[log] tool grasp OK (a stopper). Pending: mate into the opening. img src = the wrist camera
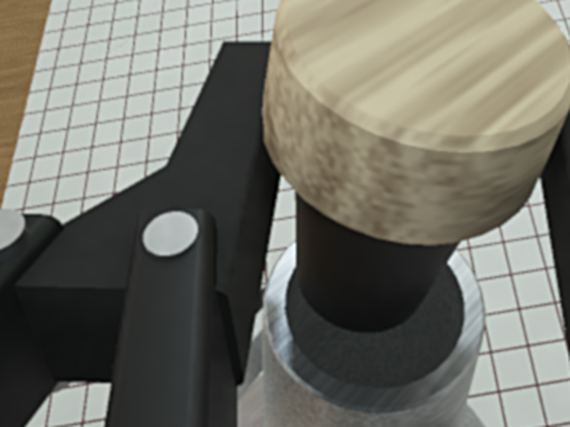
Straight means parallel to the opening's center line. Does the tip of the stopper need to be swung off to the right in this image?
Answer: Yes.
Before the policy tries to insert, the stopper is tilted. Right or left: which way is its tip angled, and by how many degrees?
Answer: Left, 6.1 degrees
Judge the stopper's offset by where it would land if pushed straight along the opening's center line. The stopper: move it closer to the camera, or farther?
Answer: Closer
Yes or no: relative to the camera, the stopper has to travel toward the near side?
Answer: Yes
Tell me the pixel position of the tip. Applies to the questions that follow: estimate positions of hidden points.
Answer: x=361, y=271
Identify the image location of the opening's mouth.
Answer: x=375, y=300
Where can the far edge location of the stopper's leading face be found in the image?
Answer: x=368, y=219
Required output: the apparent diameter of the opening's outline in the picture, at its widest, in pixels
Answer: 181 px
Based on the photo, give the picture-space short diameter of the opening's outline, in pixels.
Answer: 160 px
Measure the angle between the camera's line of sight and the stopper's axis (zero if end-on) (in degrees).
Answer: 36.5°
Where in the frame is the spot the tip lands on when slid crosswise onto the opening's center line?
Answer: x=376, y=294
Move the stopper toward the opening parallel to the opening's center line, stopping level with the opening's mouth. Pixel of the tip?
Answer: x=360, y=278
